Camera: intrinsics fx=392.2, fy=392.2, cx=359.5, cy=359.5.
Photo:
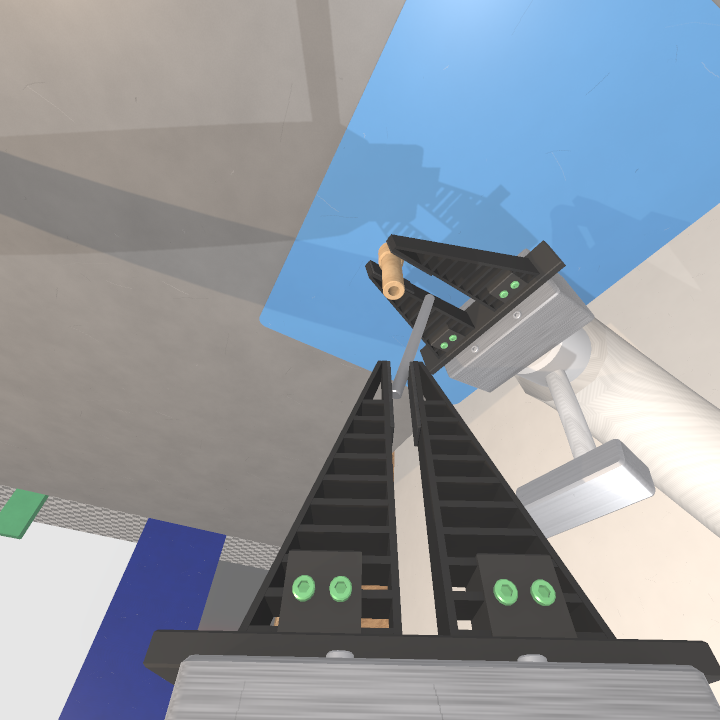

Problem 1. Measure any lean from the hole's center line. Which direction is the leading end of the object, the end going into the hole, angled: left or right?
right
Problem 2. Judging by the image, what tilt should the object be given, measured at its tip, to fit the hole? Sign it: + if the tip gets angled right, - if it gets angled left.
-17.2°
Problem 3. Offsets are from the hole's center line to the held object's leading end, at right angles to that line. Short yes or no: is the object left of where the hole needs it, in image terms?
No
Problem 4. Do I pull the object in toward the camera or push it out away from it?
Pull it in toward the camera, 5 mm.
